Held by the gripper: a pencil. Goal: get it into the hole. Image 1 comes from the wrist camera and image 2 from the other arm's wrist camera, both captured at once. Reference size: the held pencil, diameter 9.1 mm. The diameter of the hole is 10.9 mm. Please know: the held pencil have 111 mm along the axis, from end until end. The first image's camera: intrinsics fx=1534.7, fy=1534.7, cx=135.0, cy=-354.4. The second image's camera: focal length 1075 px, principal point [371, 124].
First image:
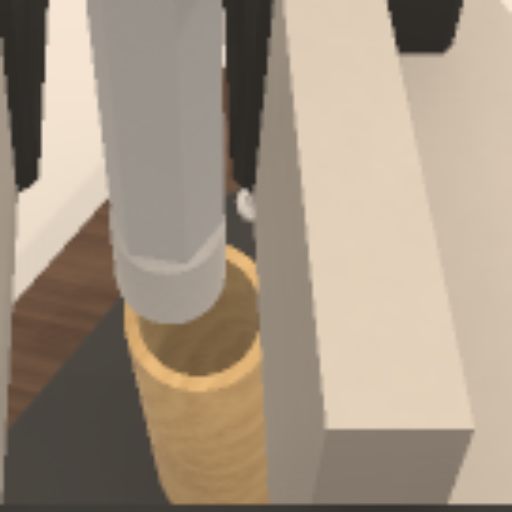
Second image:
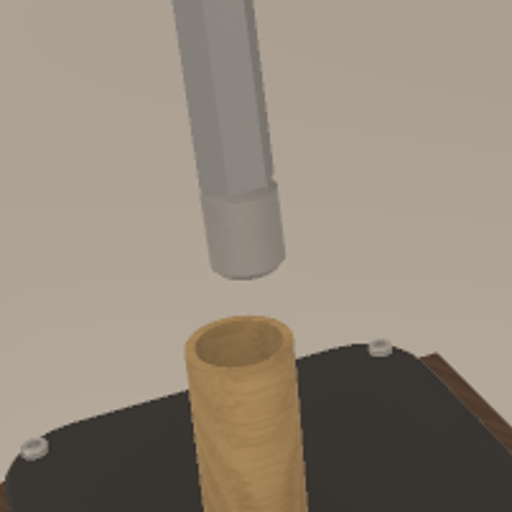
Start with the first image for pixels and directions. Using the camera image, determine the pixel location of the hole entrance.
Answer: [199, 313]
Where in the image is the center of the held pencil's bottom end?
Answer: [170, 274]
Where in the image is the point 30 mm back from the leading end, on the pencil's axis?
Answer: [158, 81]
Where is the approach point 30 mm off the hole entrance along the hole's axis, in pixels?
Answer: [171, 134]
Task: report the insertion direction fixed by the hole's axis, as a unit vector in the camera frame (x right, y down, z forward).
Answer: [0.10, 0.74, 0.67]
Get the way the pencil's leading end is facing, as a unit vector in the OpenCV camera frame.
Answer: [0.05, 0.73, 0.68]
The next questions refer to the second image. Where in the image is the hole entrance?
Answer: [239, 342]
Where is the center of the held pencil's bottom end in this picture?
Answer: [249, 267]
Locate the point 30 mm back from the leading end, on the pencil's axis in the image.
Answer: [216, 22]
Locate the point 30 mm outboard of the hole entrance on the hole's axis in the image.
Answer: [215, 112]
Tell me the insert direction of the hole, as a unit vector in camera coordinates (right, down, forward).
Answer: [0.05, 0.94, 0.34]
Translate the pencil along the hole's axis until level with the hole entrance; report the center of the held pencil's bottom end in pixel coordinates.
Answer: [256, 340]
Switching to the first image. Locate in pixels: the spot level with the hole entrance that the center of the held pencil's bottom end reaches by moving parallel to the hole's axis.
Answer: [180, 327]
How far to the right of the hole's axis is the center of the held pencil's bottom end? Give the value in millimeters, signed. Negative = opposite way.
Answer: -2
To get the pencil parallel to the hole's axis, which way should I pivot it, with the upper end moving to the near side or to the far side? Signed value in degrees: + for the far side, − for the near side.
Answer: +1
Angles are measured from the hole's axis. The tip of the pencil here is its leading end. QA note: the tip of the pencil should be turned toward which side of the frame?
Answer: Right
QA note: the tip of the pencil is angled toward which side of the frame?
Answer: Left
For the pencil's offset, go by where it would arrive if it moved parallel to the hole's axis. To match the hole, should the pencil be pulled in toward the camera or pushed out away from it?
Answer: Pushed out
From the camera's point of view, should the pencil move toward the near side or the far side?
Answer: Toward the far side.
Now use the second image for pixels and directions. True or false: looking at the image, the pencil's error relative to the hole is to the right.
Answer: True
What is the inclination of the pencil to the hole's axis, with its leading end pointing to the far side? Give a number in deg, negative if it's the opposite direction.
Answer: -2
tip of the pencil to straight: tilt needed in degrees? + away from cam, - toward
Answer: +2°
